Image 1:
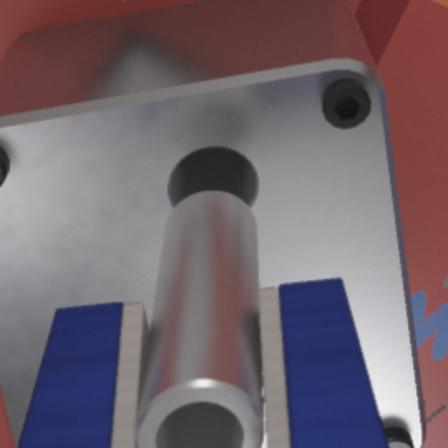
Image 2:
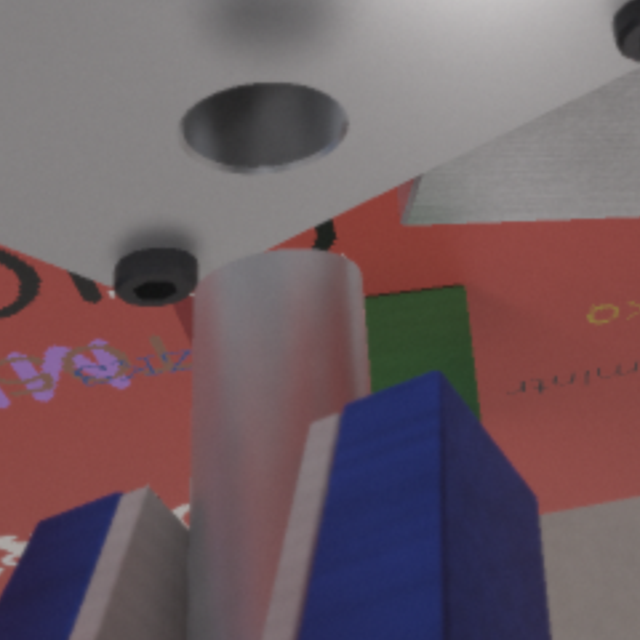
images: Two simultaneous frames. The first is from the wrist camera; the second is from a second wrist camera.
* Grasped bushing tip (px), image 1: [210, 232]
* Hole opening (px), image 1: [213, 187]
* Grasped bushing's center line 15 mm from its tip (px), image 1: [205, 335]
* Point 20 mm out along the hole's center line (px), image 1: [210, 304]
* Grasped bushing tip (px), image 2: [279, 289]
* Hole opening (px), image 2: [264, 130]
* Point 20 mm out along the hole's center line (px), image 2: [264, 430]
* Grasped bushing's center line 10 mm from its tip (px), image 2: [284, 453]
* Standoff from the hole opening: 11.0 mm
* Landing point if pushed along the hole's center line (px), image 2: [277, 139]
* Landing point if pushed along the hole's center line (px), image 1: [212, 176]
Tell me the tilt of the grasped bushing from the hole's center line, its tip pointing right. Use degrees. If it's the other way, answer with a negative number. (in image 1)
+1
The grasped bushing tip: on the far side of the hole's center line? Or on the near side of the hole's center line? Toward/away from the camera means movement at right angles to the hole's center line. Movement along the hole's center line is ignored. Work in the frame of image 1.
Near side
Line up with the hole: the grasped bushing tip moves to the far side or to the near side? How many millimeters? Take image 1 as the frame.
Far side, 1.6 mm
